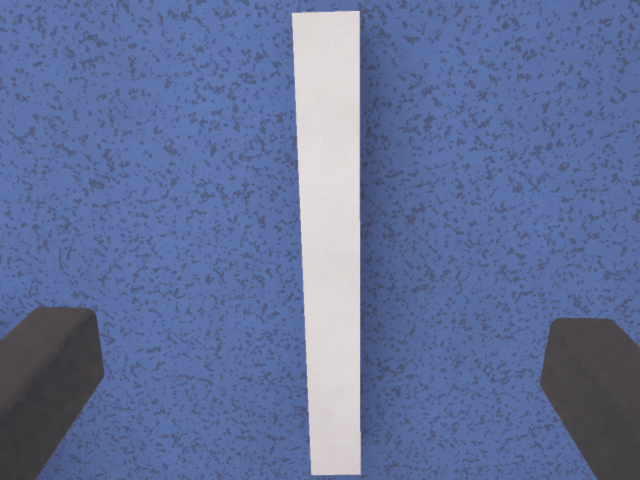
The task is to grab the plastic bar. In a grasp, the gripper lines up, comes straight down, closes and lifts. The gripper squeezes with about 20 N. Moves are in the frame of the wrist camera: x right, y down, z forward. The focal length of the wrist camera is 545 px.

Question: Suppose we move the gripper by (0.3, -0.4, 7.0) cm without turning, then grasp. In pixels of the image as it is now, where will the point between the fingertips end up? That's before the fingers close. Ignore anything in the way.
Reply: (331, 291)

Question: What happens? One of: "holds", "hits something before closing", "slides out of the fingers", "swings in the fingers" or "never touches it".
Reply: never touches it
